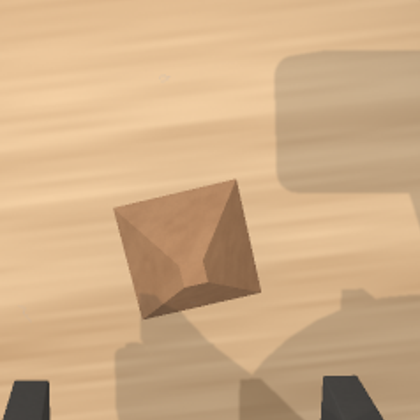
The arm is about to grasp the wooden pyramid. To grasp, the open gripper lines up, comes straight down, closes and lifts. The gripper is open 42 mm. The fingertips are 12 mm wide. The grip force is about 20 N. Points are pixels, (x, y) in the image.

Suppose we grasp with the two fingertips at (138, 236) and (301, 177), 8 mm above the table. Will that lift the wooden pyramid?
No.
